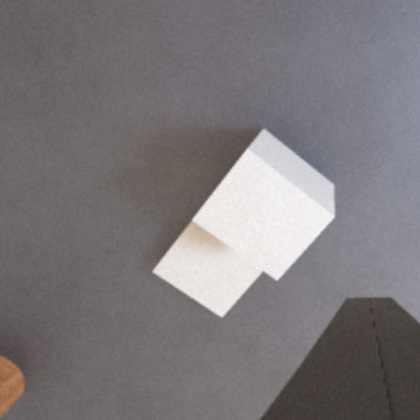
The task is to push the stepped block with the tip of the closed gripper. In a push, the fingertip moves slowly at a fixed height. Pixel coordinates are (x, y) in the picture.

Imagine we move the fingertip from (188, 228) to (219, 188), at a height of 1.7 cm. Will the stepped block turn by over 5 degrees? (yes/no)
yes
